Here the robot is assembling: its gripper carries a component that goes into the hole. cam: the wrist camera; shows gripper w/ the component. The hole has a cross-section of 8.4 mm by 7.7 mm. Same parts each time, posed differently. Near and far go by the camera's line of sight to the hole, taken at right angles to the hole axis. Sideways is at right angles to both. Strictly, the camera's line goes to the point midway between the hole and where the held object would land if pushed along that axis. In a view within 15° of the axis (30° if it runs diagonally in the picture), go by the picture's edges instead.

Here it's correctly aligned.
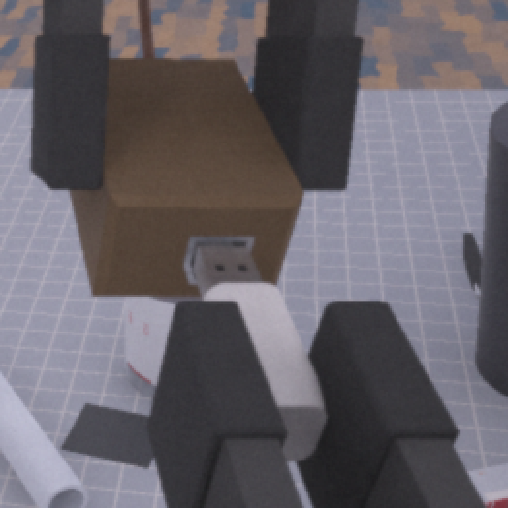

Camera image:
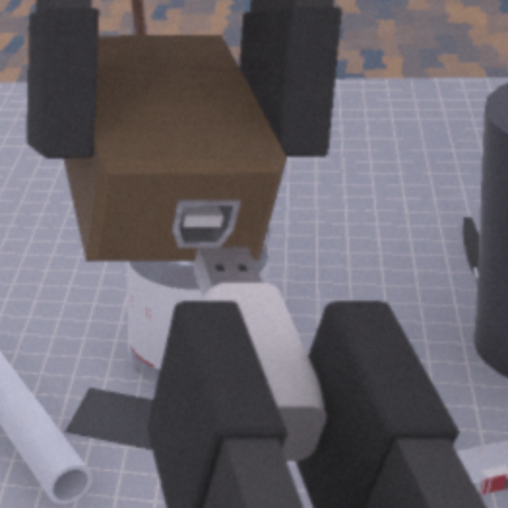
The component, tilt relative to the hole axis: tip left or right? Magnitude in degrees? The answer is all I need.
0.1° right
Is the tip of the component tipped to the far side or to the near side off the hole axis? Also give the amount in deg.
0.1° to the near side
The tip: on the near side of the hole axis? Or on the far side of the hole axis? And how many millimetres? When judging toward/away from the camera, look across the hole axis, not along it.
0.1 mm to the near side
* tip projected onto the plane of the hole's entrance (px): (203, 224)

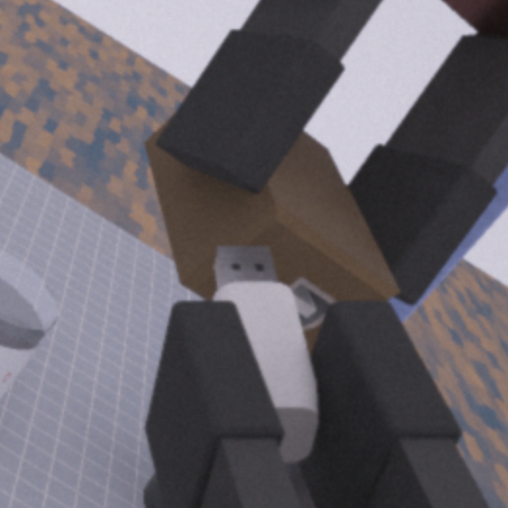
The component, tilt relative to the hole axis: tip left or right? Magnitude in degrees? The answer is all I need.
4.0° right
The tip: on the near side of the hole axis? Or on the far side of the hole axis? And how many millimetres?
16.4 mm to the near side
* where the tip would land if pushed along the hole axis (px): (236, 252)

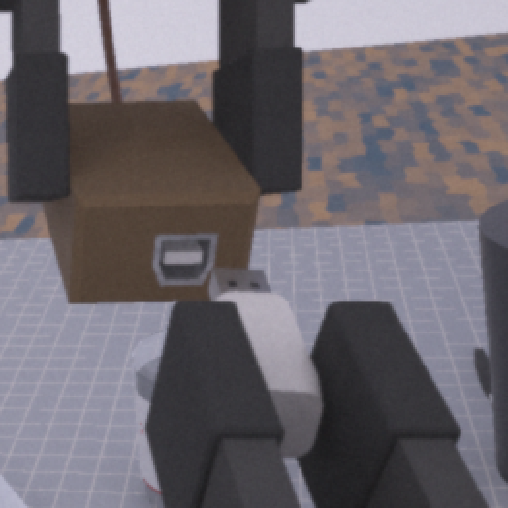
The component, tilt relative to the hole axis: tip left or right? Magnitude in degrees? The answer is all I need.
5.6° right
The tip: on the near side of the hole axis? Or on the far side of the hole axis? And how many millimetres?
4.2 mm to the far side
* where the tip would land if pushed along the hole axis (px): (221, 264)

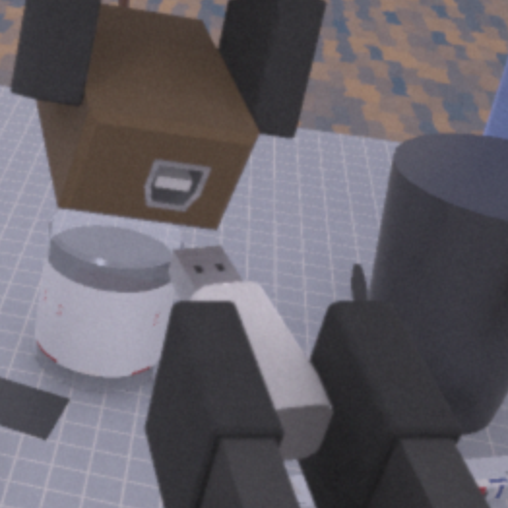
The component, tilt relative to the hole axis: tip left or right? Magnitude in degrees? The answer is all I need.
7.5° left
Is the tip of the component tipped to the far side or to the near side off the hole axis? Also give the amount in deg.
4.0° to the near side
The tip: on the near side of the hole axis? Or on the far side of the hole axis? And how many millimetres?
1.1 mm to the near side
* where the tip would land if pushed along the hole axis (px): (164, 184)
